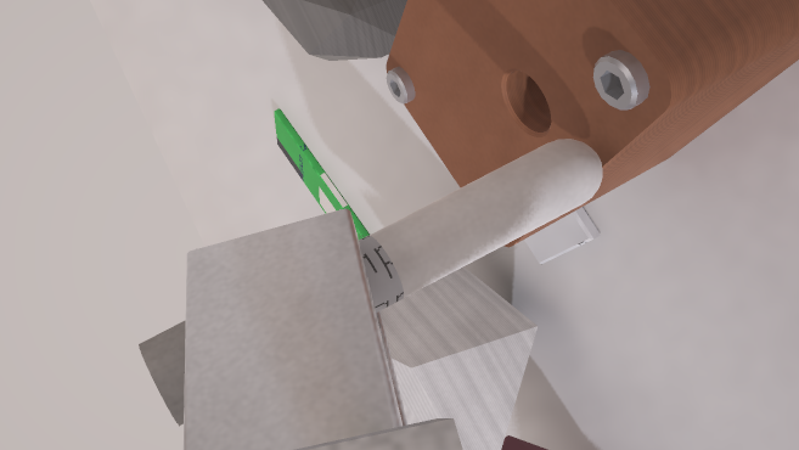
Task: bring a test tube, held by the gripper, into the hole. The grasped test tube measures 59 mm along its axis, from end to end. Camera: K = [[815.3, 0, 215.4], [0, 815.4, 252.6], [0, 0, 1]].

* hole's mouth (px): (525, 103)
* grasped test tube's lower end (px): (593, 158)
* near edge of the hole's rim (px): (540, 93)
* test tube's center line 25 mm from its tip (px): (412, 252)
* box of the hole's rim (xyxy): [503, 72, 548, 134]
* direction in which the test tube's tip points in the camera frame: [0.89, -0.45, 0.07]
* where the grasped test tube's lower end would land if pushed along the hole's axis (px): (605, 152)
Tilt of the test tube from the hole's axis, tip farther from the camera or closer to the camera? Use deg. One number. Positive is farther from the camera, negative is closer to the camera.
-2
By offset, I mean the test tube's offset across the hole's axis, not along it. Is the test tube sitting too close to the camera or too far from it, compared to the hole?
Too close
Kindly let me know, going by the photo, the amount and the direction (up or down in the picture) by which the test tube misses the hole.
Down, 10.3 mm
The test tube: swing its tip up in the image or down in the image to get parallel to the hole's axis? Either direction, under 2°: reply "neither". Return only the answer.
neither
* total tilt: 2°
